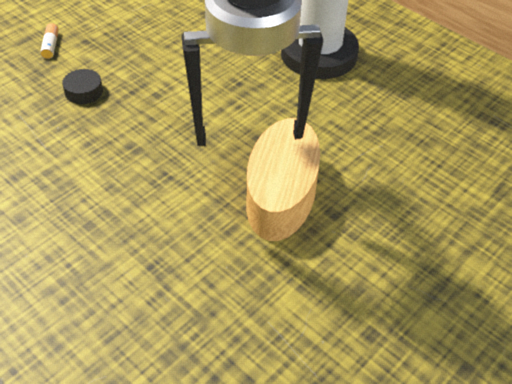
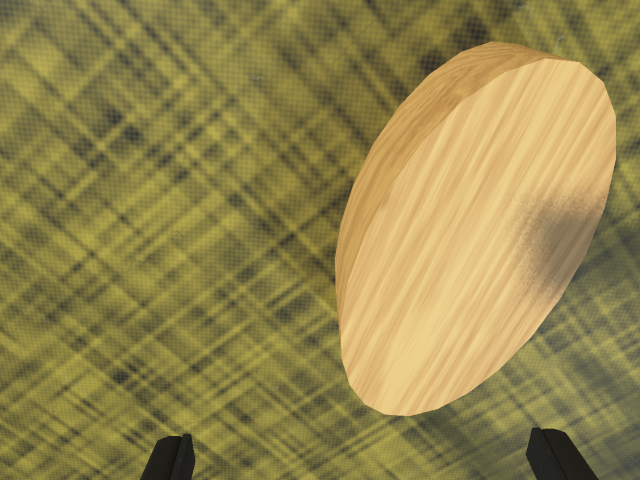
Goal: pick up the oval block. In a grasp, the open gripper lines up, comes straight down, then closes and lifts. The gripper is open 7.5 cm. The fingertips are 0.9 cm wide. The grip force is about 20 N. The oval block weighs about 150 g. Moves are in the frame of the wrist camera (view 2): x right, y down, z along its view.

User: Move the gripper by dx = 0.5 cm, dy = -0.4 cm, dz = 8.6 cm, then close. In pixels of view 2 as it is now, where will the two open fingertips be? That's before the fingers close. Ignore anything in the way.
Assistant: [261, 349] and [453, 346]

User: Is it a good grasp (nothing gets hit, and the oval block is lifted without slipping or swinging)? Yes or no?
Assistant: No

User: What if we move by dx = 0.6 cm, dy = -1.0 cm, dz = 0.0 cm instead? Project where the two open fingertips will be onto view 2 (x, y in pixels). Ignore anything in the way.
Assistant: [222, 403] and [555, 397]

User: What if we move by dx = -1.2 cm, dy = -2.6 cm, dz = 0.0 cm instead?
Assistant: [138, 330] and [472, 324]

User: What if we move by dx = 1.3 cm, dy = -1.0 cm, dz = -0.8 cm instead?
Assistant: [244, 415] and [603, 409]

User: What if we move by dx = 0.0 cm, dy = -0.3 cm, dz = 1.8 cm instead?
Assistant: [210, 409] and [500, 404]

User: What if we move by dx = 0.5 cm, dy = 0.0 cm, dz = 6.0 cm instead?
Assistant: [251, 376] and [472, 372]
